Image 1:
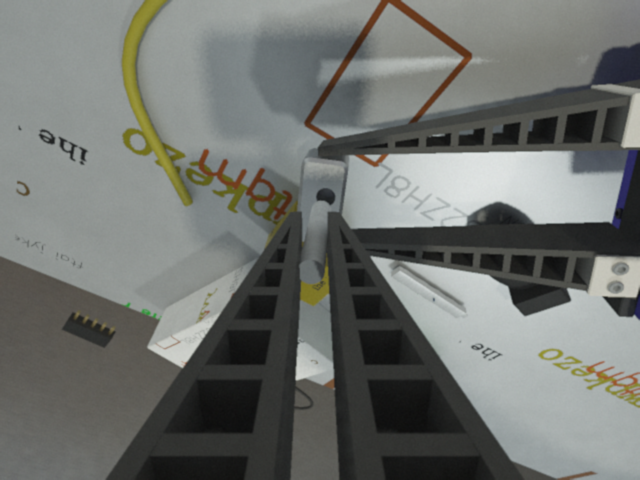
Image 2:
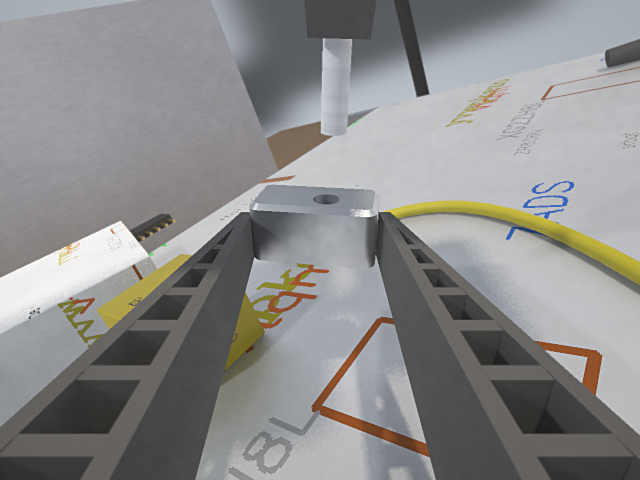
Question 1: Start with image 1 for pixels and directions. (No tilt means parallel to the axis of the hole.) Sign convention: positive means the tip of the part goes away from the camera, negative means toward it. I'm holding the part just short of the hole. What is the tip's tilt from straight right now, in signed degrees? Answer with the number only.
2
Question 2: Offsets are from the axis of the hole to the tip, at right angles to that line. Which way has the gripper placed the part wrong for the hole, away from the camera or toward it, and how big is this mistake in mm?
Toward the camera, 2 mm.
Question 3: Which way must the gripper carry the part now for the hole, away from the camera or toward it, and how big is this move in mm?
Away from the camera, 2 mm.
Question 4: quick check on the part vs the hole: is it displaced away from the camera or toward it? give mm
toward the camera, 2 mm
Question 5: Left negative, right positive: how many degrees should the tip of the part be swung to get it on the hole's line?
2°
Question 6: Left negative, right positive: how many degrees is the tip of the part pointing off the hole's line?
-2°
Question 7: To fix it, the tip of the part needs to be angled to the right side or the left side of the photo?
It needs to be angled to the right side.
